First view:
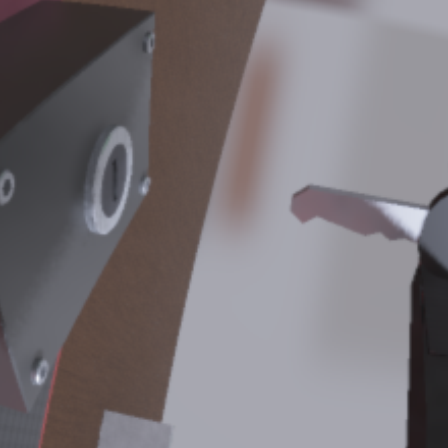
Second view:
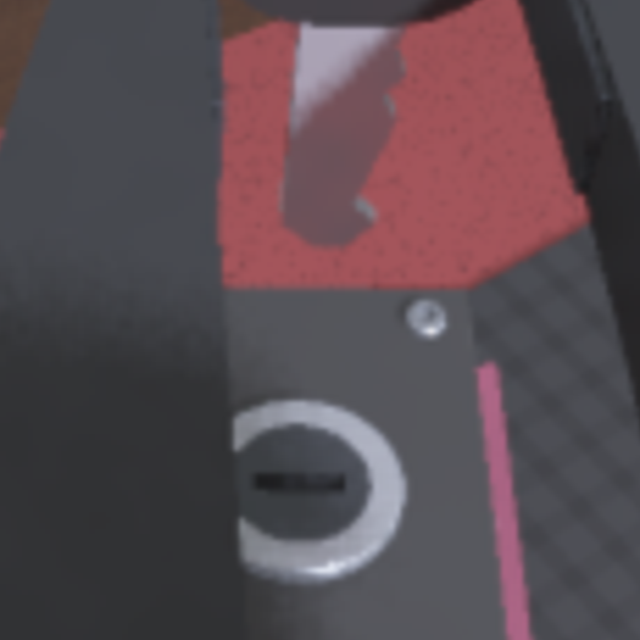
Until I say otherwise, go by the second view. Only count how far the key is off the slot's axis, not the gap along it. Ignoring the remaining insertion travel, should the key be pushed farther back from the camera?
No.
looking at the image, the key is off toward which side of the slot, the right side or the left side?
the left side
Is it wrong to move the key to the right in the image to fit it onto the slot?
No
